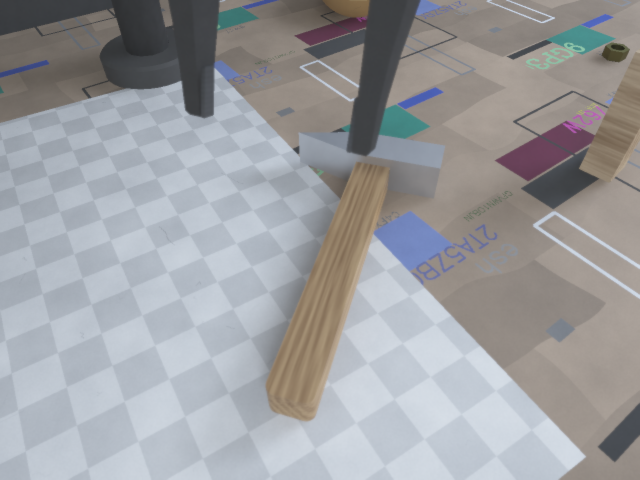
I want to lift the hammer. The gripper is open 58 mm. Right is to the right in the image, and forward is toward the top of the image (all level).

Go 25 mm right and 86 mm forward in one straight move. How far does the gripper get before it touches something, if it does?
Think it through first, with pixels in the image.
Path of the gripper's tip: (276, 132) to (336, 33)
Height above the table: 124 mm to 124 mm
Nothing is in the way.
Answer: All the way
